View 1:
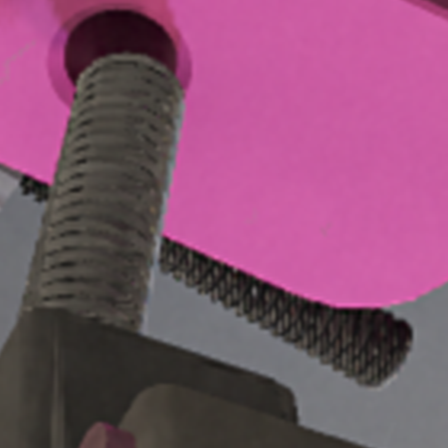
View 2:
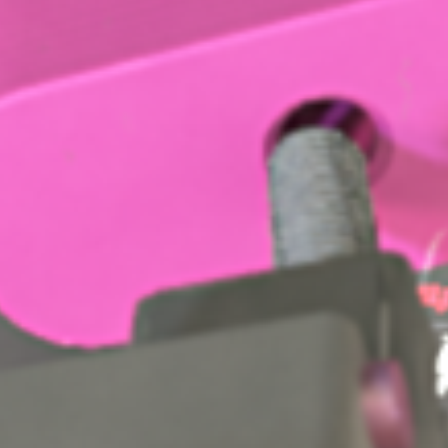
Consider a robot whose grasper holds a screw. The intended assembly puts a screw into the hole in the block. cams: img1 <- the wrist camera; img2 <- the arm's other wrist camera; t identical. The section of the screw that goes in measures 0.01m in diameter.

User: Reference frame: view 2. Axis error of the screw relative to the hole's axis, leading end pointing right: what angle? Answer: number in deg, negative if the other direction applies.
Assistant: 1
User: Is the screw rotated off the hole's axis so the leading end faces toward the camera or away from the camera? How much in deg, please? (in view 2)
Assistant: Away, 8°
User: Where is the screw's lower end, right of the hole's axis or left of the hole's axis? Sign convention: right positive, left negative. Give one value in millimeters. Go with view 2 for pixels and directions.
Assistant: -1.6
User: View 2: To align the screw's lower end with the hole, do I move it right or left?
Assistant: Right
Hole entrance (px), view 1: (119, 66)
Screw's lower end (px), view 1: (131, 94)
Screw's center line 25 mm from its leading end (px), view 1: (88, 289)
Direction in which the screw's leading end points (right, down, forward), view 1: [0.22, -0.62, 0.76]
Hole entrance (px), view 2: (328, 149)
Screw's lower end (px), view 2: (315, 171)
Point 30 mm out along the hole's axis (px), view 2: (364, 355)
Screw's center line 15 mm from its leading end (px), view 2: (325, 250)
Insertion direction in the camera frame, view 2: [-0.07, -0.53, 0.85]
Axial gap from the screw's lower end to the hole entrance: 3.4 mm
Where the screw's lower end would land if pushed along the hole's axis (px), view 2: (312, 151)
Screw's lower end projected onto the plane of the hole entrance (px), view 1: (134, 75)
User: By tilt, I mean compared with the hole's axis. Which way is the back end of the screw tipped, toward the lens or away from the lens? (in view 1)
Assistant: Away from the lens
